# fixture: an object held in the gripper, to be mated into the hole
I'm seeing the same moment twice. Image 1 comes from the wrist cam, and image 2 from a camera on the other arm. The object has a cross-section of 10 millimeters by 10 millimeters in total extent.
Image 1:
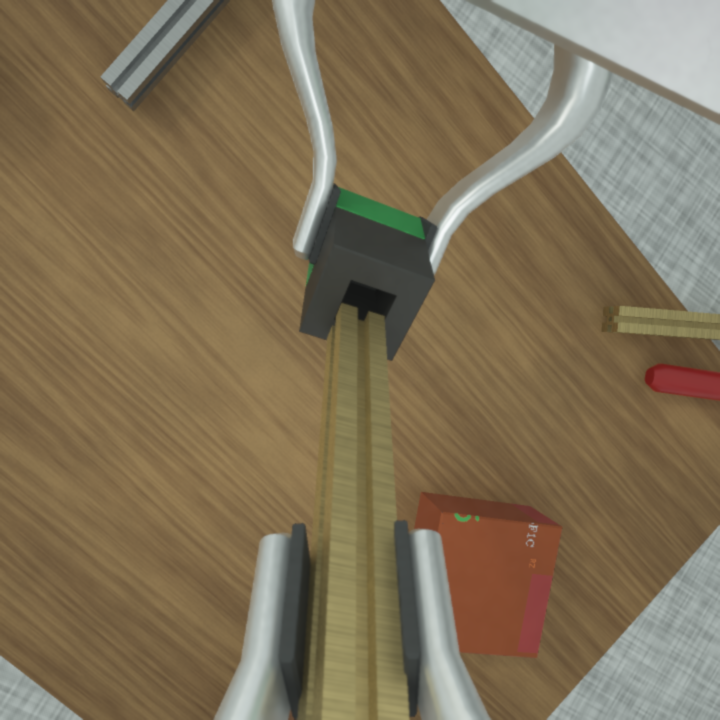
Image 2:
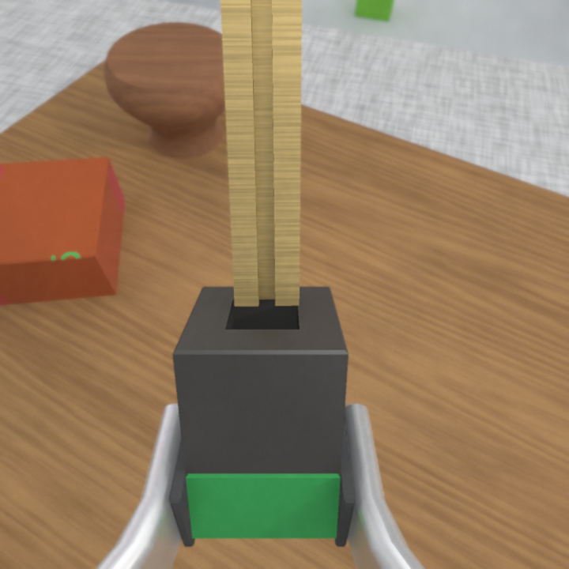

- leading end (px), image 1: (355, 327)
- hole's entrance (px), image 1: (364, 307)
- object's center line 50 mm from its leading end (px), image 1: (353, 515)
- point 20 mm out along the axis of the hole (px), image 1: (366, 361)
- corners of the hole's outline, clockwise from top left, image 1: (350, 279), (397, 295), (378, 334), (333, 319)
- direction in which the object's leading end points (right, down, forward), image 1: [0.00, -0.63, 0.78]
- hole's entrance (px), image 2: (263, 313)
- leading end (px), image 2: (267, 294)
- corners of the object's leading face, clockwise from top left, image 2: (239, 284), (295, 283), (299, 305), (234, 306)
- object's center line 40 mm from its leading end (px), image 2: (262, 15)
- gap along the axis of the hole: 1.2 mm
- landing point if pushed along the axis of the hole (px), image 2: (267, 300)
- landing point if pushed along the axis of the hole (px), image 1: (355, 324)

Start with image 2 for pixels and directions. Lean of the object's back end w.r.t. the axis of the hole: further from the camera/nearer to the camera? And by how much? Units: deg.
further, 2 deg

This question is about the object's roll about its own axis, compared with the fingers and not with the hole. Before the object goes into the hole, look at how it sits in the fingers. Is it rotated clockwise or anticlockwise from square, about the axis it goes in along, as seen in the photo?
It's rotated clockwise from square.

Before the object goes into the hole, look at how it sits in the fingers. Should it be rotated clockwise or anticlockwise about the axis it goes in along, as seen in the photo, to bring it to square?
It should be rotated anticlockwise.

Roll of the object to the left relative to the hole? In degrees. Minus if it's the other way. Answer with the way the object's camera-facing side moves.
-1

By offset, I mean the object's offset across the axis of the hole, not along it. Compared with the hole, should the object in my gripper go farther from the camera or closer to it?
It should go closer to the camera.

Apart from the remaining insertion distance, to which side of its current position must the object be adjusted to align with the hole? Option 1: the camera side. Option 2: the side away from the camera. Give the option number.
1

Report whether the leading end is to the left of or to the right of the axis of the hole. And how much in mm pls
right, 0.6 mm

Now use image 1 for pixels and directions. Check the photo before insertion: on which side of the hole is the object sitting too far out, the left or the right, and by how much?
The left, 2.2 mm

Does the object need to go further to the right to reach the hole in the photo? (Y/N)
Y
